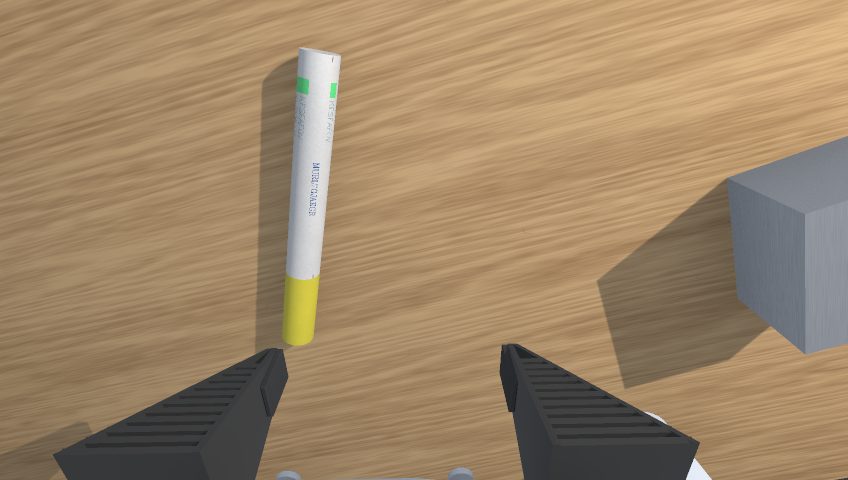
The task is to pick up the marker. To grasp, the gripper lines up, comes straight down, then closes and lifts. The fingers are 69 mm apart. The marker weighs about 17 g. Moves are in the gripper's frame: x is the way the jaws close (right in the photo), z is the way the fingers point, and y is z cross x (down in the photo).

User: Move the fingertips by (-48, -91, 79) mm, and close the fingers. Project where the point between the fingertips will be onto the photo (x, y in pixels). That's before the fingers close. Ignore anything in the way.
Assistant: (274, 48)

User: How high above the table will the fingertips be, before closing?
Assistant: 4 mm

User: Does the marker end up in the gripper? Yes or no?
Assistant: Yes

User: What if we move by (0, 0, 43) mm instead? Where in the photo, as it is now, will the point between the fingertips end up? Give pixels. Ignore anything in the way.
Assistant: (399, 288)

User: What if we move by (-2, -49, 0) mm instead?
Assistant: (377, 220)

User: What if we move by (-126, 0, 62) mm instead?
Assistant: (124, 271)

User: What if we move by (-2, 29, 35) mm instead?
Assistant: (396, 356)
